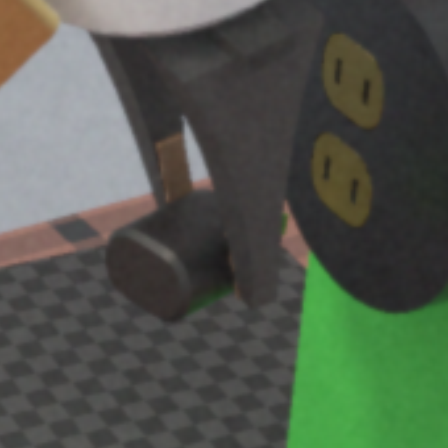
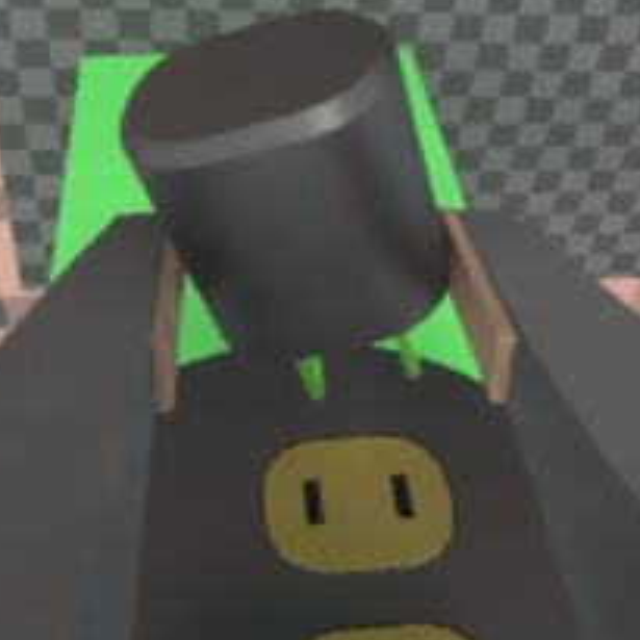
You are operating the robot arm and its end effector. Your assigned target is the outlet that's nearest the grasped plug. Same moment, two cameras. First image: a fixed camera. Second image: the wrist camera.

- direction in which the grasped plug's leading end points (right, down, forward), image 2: [0.28, 0.70, 0.65]
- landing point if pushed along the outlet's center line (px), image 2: (353, 470)
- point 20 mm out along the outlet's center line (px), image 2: (368, 410)

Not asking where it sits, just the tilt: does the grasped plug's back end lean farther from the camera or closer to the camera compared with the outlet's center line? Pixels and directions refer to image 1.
closer

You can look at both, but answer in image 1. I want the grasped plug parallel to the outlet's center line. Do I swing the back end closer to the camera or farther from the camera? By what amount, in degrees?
farther, 15 deg
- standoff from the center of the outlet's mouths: 22 mm
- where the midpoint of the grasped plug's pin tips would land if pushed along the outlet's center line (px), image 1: (338, 195)
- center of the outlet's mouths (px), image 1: (340, 179)
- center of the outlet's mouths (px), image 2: (358, 498)

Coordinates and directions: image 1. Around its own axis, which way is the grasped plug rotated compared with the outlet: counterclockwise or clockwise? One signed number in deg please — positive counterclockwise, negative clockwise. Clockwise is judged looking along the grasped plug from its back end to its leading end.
-3

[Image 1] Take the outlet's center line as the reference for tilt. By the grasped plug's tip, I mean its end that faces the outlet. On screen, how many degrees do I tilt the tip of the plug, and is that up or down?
10°, down

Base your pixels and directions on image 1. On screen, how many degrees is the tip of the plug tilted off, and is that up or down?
10°, up
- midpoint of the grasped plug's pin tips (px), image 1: (267, 212)
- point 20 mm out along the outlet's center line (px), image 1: (276, 194)
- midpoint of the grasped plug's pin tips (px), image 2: (364, 370)

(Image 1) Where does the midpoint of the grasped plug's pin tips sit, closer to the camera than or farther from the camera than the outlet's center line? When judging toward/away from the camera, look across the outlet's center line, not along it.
farther
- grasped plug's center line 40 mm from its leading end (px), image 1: (164, 265)
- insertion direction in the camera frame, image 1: [0.89, -0.17, 0.42]
